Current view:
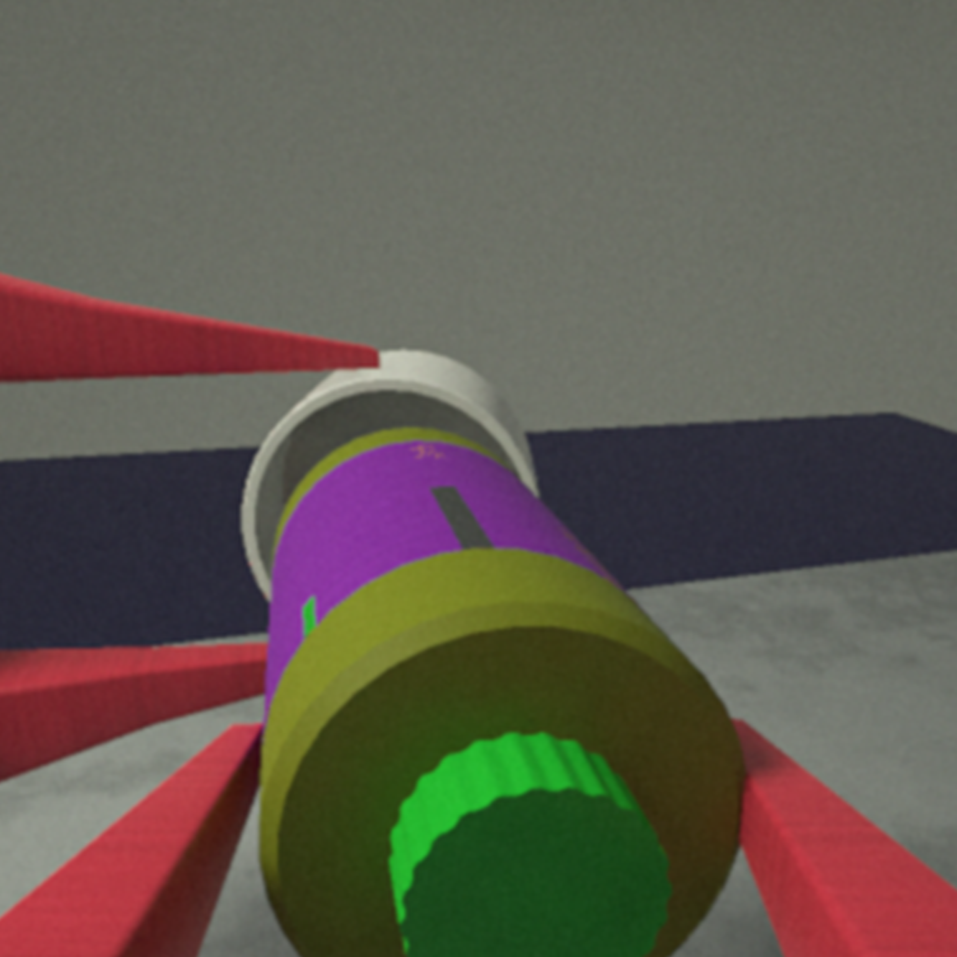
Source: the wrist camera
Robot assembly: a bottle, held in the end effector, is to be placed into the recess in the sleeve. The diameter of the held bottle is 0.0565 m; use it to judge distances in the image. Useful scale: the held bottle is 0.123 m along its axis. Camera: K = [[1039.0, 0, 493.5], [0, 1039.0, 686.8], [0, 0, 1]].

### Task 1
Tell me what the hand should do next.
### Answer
Tilt the bottle's rear end 9° left and 3° farther from the camera, pivoting on its leading end. Move the bottle 5 mm left. Then guide it straight in.
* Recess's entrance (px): x=393, y=532
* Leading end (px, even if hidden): x=411, y=563
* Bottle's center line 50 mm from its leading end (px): x=443, y=650
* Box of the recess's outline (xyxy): [254, 390, 530, 659]
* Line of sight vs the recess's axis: 16°
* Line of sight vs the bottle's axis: 18°
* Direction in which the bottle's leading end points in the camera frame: [-0.18, -0.39, 0.90]
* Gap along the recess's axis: 18 mm
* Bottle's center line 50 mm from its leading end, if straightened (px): x=392, y=653
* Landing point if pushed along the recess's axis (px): x=416, y=540
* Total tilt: 10°
